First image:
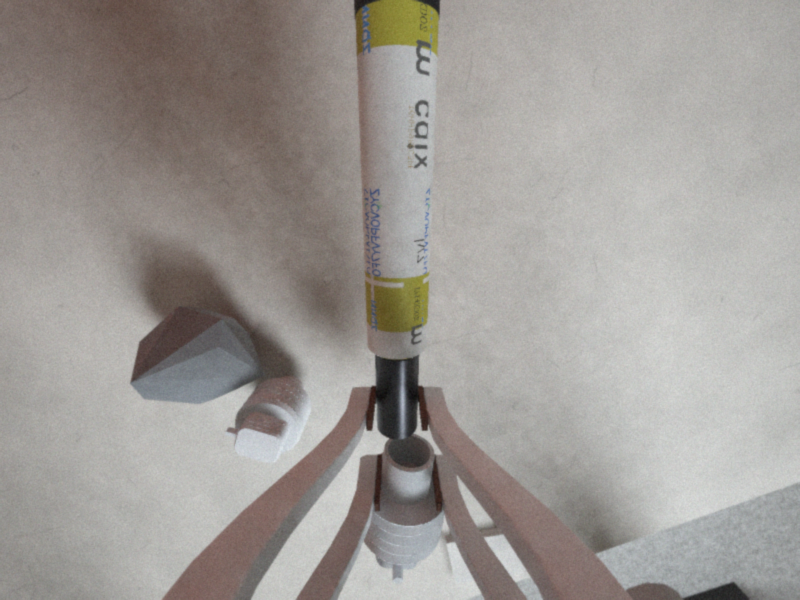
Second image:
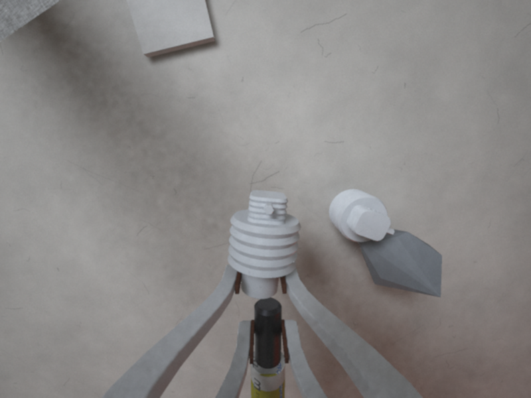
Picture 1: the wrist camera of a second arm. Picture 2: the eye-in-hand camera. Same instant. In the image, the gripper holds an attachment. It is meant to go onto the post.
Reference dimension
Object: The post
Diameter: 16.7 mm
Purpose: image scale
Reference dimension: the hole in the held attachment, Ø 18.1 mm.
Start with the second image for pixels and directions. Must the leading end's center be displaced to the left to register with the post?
no

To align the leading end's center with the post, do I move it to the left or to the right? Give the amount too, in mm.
right, 5.2 mm

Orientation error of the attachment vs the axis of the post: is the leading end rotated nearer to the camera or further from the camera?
further

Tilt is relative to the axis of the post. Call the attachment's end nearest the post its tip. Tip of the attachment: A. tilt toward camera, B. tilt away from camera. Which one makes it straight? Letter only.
A

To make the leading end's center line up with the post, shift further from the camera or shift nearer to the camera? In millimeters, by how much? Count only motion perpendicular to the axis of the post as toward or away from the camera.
further, 1.0 mm

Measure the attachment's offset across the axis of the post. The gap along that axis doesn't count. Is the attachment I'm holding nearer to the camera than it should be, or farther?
It's nearer than it should be.

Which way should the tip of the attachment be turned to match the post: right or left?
Right

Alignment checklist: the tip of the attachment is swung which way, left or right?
left
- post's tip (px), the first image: (397, 428)
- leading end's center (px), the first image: (409, 450)
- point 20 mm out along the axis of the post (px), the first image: (397, 464)
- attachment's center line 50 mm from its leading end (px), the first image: (398, 533)
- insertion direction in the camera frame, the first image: [0.00, -0.93, -0.36]
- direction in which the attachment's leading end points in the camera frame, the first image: [0.10, -0.94, -0.33]
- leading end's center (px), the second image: (259, 287)
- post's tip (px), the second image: (267, 303)
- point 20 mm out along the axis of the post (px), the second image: (267, 272)
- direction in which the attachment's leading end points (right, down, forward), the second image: [-0.09, 0.98, 0.19]
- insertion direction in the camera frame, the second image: [0.00, 0.99, 0.16]
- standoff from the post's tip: 11.2 mm
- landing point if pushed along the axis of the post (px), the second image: (259, 304)
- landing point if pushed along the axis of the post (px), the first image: (409, 429)

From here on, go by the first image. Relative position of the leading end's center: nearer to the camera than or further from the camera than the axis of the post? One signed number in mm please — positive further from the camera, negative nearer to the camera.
-0.8
